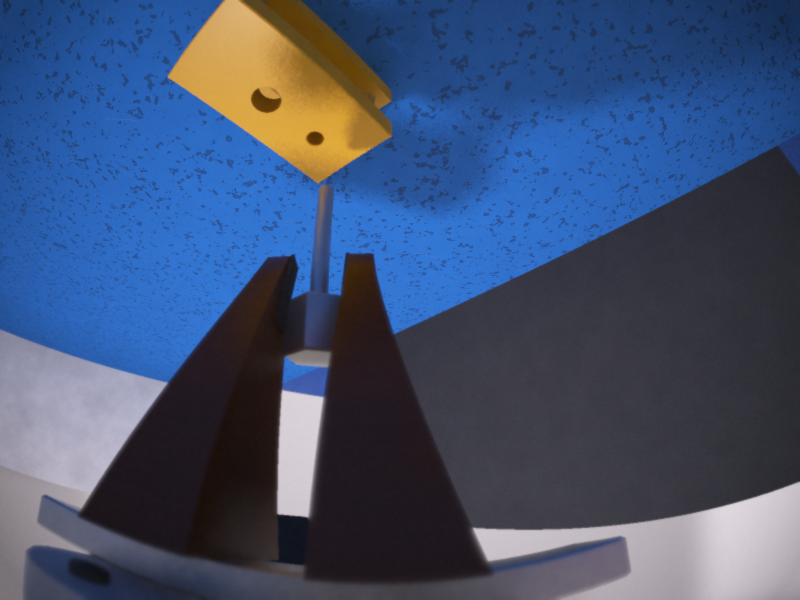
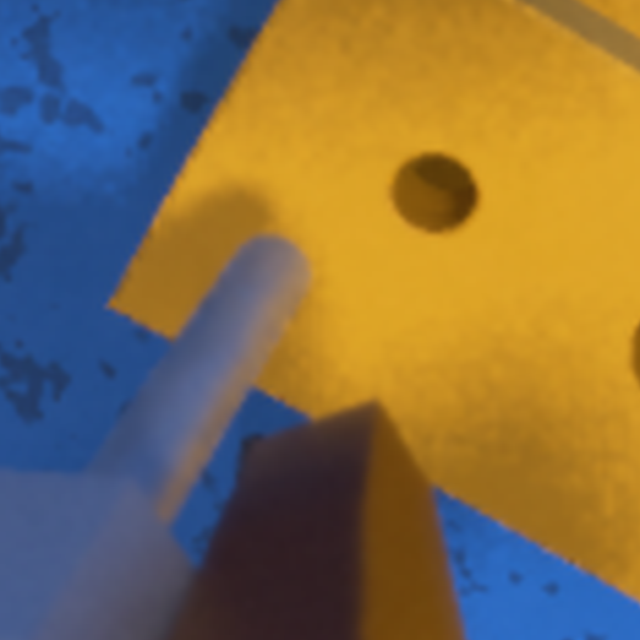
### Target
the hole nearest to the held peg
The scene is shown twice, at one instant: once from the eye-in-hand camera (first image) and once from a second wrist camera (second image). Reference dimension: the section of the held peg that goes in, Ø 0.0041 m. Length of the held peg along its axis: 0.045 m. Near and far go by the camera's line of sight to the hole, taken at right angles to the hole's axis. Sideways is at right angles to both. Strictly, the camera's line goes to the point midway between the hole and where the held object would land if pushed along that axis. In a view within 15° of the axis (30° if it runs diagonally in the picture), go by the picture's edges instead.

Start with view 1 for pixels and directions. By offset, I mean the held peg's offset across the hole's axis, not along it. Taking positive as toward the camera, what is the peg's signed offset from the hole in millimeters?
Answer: -3 mm

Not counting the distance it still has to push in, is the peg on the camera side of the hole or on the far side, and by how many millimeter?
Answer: On the far side, 3 mm.

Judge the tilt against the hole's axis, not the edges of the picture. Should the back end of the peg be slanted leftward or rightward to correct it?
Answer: It should be slanted leftward.

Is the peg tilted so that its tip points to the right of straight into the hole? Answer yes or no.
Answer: no

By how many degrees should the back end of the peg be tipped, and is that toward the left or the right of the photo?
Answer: 2°, toward the left.

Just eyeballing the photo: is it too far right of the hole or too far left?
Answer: It's too far right.

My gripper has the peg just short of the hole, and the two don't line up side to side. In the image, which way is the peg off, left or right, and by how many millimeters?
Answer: Right, 6 mm

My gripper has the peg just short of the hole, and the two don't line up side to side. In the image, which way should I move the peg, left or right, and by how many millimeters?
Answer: Left, 6 mm
